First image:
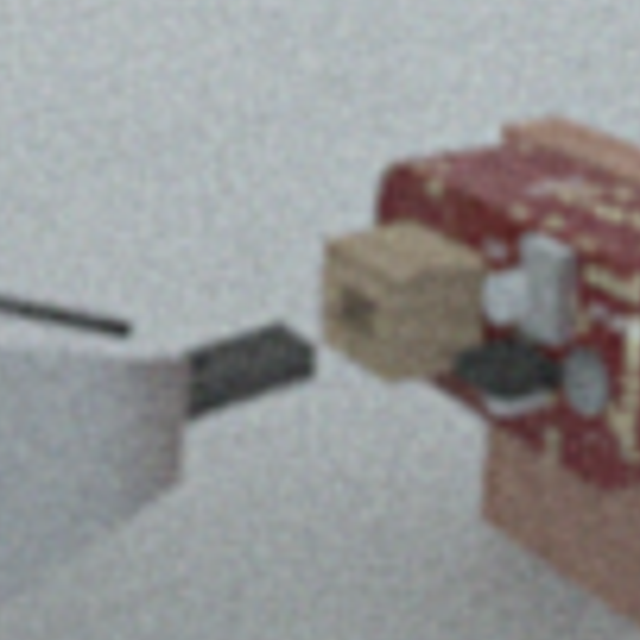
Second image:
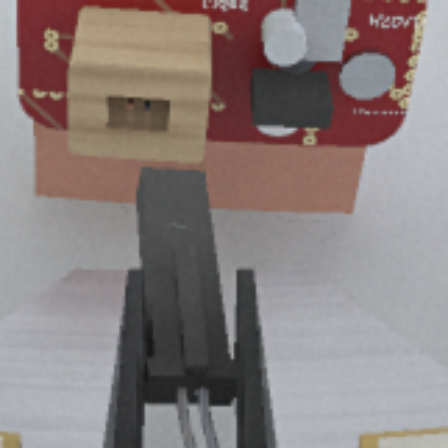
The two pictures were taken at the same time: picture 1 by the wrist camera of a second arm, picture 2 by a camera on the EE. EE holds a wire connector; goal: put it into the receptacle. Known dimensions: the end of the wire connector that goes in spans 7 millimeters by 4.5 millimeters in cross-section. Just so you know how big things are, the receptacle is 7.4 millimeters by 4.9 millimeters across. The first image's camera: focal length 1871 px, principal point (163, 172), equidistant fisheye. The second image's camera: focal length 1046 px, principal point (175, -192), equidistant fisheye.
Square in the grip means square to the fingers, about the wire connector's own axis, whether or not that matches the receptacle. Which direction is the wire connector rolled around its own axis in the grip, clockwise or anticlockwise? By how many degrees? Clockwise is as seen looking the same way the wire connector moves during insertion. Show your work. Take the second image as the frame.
Across its tip, its midline runs from (138, 179) to (201, 183)
Square in the fingers, that would run from (138, 182) to (201, 179)
So it's rolled about 9° clockwise
So: 9° clockwise

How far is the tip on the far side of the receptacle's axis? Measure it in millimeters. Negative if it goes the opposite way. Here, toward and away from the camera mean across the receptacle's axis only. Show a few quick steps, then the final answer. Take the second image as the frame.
The second image: tip at (170, 181), receptacle at (137, 114)
The first image: tip at (299, 348), receptacle at (357, 310)
Let g be the gap along the axis, d the offset away from the second image's camera, and s the offset to the right in the second image
s ≈ 4.1 mm
In the second image it looks 7.2 mm out along the axis: 0.61 g + 0.79 d - 0.02 s = 7.2
In the first image it looks 7.2 mm out along the axis: 0.87 g + 0.21 d - 0.46 s = 7.2
Solving: g = 10.1 mm, d = 1.4 mm
So: 1.4

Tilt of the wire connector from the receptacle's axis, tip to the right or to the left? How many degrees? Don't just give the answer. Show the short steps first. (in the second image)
Tip at (170, 181)
20 mm back along its center line: (184, 323)
If it were straight, that would be at (164, 314)
The difference has a component of 20.5 px to the right
At about 10.48 px/mm, that's 20.5 / 10.48 = 2.0 mm
Its rear end leans asin(2.0 / 20) = 6° that way, so its tip points to the left
So: 6° left

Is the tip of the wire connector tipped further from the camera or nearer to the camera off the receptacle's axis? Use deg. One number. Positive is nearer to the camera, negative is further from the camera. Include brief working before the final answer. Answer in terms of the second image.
Tip at (170, 181)
20 mm back along its center line: (184, 323)
If it were straight, that would be at (164, 314)
The difference has a component of 9.7 px further from the camera
At about 6.7 px/mm, that's 9.7 / 6.7 = 1.4 mm
Its rear end leans asin(1.4 / 20) = 4° that way, so its tip points nearer to the camera
So: 4
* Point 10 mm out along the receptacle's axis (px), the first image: (282, 325)
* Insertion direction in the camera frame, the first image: [0.90, -0.14, 0.42]
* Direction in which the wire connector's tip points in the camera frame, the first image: [0.85, -0.23, 0.48]
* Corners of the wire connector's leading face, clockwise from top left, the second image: (141, 164), (204, 168), (197, 196), (135, 193)
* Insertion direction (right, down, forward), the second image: [0.02, -0.35, 0.94]
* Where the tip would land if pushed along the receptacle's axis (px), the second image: (172, 125)
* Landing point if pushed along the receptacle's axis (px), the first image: (375, 332)

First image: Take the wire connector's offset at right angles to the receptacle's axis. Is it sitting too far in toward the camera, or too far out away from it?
Too far in toward the camera

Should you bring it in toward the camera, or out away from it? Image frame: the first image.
Out away from it
